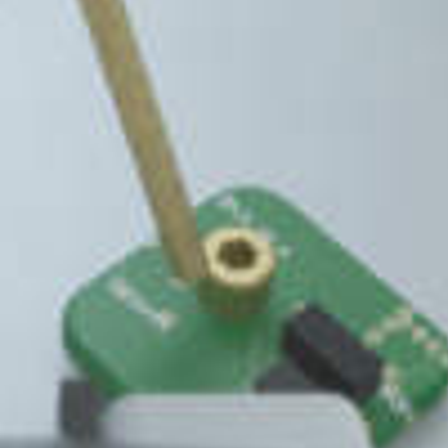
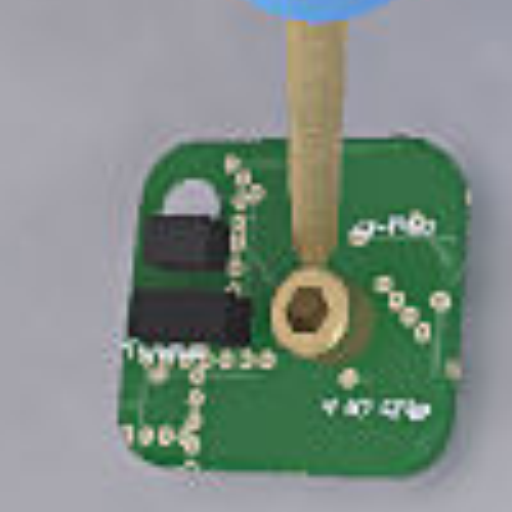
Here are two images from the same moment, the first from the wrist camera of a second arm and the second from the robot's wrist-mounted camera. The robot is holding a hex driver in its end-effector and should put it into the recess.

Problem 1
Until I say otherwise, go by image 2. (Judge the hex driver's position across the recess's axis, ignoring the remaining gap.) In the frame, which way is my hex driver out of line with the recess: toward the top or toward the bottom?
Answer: top
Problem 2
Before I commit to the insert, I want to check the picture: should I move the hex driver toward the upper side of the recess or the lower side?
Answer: Move it toward the lower side in the picture.
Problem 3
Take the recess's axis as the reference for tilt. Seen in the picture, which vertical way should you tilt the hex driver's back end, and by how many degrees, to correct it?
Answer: Down, 10°
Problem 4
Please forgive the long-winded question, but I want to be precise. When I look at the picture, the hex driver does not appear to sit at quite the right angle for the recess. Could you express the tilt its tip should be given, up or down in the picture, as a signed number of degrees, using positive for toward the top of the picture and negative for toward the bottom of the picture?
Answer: +10°
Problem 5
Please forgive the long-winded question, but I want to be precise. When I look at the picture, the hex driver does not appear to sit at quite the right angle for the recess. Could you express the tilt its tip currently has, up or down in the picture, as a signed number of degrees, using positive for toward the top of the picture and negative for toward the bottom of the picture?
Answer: -10°
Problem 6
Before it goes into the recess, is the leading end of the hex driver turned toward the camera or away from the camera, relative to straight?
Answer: away
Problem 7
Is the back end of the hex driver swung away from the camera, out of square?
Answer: No
